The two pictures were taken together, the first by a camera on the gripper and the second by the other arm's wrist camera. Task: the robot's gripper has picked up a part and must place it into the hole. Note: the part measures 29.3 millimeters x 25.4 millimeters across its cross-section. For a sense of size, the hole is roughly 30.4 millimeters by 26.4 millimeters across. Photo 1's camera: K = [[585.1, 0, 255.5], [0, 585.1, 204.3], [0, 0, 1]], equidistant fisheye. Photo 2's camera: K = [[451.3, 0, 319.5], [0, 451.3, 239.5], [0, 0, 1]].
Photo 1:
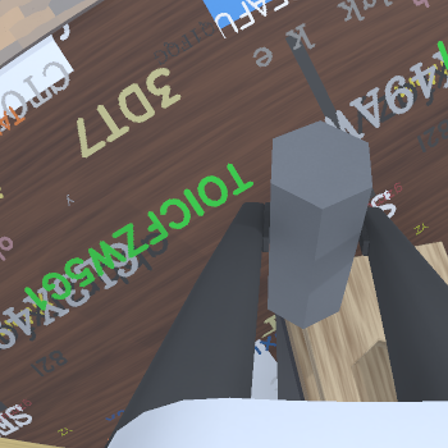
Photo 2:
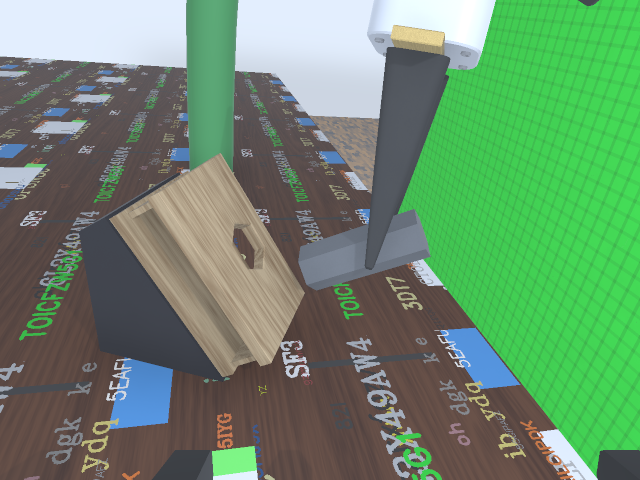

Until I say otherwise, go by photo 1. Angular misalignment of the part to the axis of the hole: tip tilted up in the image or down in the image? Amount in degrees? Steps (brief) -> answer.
Tip at (303, 291)
50 mm back along its center line: (314, 212)
If it were straight, that would be at (332, 223)
The difference has a component of 10.6 px up in the image
At about 3.04 px/mm, that's 10.6 / 3.04 = 3.5 mm
Its back end leans asin(3.5 / 50) = 4° that way, so its tip points down in the image
Final answer: 4° down
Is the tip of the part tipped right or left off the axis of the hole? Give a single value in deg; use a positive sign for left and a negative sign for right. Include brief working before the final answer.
Tip at (303, 291)
50 mm back along its center line: (314, 212)
If it were straight, that would be at (332, 223)
The difference has a component of 16.5 px left
At about 3.43 px/mm, that's 16.5 / 3.43 = 4.8 mm
Its back end leans asin(4.8 / 50) = 6° that way, so its tip points right
Final answer: -6
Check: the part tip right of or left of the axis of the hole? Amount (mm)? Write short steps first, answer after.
Tip at (303, 291), hole at (390, 377)
Gap along the axis ≈ 10.7 mm
Pushed straight in, it lands at (299, 302)
Its miss has a component of 87.6 px left
Scale that way ≈ 2.62 px/mm
Offset = 87.6 / 2.62 = 33.4 mm
Final answer: 33.4 mm left
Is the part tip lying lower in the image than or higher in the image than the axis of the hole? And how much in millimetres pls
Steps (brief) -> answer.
Tip at (303, 291), hole at (390, 377)
Gap along the axis ≈ 10.7 mm
Pushed straight in, it lands at (299, 302)
Its miss has a component of 74.7 px up in the image
Scale that way ≈ 2.55 px/mm
Offset = 74.7 / 2.55 = 29.3 mm
Final answer: 29.3 mm higher
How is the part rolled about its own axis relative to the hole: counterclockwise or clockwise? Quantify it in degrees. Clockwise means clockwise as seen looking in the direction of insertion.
15° clockwise
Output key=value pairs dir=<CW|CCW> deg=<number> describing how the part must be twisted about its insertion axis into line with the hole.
dir=CCW deg=15
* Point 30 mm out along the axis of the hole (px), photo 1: (418, 353)
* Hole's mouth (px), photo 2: (249, 245)
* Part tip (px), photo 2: (308, 268)
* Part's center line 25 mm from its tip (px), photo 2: (345, 257)
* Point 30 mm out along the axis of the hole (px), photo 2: (294, 226)
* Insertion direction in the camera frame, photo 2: [-0.85, 0.34, 0.40]
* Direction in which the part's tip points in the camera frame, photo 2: [-0.91, 0.30, 0.30]
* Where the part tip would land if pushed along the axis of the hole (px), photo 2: (294, 273)
